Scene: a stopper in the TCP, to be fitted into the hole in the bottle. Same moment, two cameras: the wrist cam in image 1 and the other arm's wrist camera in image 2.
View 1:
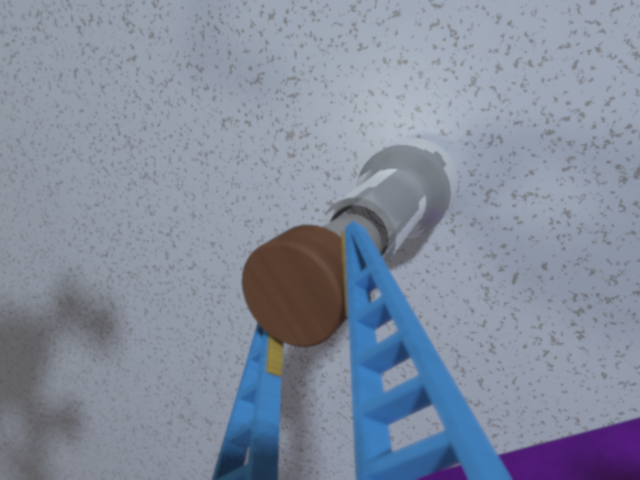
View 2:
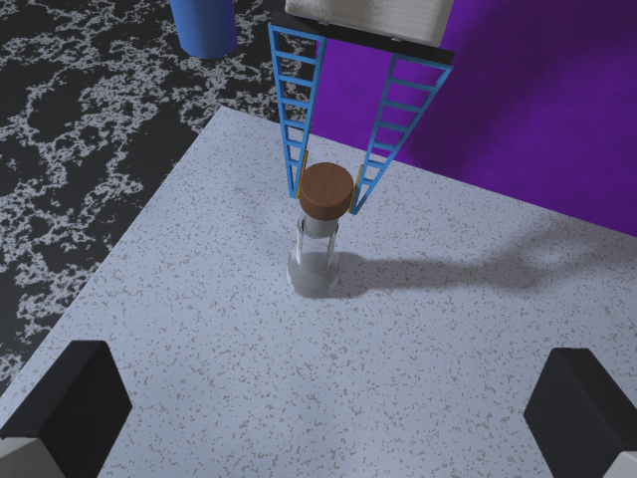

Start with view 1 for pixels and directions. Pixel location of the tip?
(353, 242)
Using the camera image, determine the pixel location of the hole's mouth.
(357, 235)
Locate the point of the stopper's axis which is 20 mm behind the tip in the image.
(329, 262)
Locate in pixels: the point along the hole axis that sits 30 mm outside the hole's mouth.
(322, 270)
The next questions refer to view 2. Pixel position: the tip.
(321, 224)
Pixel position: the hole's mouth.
(318, 224)
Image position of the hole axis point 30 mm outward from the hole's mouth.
(321, 198)
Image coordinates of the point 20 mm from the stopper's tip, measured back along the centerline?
(323, 208)
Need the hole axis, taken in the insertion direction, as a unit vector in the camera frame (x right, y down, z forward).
[-0.06, 0.50, 0.86]
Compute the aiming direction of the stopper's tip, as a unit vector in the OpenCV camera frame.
[-0.05, 0.46, 0.88]
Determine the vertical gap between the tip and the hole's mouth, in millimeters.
0.6
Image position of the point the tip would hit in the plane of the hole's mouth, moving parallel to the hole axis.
(321, 224)
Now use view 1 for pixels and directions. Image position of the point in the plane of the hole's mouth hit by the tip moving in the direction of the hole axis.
(354, 241)
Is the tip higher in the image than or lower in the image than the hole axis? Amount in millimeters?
2.3 mm lower
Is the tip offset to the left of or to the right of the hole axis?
Left
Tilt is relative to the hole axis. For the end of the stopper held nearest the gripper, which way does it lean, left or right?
left
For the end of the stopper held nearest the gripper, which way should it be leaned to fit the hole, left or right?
right
